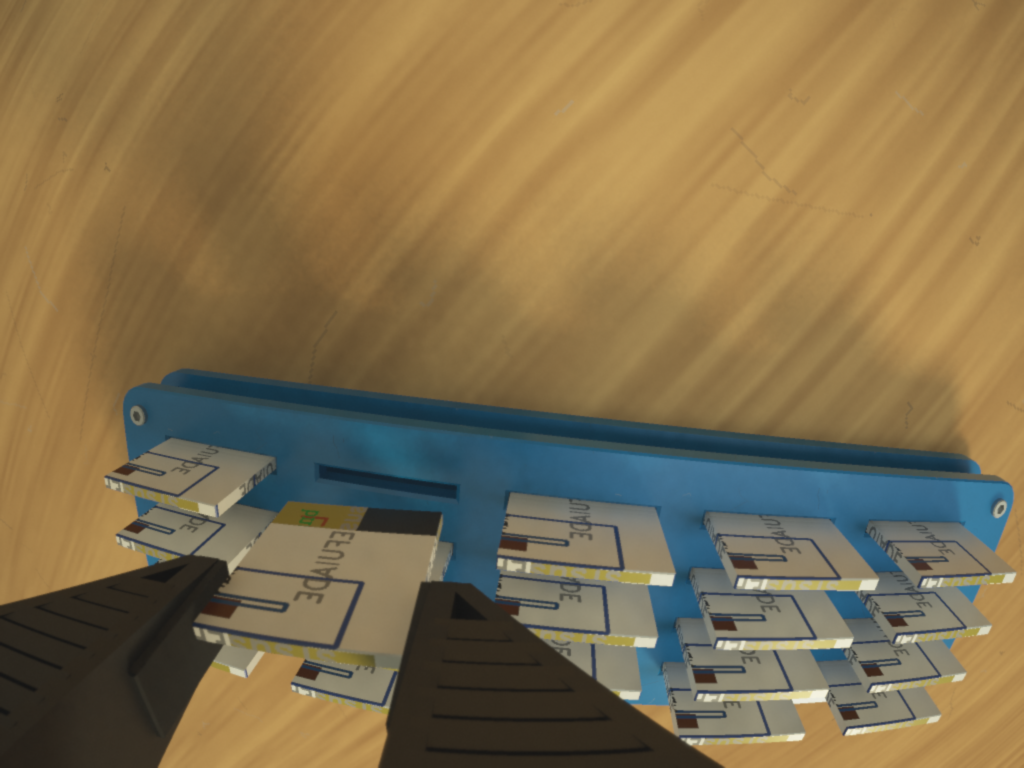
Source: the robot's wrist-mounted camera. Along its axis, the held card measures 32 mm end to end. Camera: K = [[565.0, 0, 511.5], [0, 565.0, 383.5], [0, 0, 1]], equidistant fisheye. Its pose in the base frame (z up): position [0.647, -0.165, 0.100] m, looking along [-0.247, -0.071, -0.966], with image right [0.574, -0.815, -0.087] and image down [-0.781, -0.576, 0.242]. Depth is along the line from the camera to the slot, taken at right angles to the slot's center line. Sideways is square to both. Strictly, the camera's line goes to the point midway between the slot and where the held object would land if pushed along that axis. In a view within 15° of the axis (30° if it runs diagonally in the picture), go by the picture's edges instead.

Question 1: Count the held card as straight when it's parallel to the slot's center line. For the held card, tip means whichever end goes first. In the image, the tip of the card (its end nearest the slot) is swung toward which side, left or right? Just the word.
left

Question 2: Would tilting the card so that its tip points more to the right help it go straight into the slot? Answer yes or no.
yes

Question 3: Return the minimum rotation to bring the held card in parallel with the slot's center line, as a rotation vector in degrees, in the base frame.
[-4, -3, 0]

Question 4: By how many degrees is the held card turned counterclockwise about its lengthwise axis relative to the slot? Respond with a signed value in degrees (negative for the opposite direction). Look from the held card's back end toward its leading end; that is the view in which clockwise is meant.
+3

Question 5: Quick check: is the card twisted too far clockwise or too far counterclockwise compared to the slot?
counterclockwise

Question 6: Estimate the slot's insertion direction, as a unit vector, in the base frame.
[0.00, 0.00, -1.00]
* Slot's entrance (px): (384,483)
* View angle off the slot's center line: 30°
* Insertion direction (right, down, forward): [0.09, -0.24, 0.97]

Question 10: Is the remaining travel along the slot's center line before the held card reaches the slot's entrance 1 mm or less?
No
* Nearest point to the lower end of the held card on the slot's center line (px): (363,512)
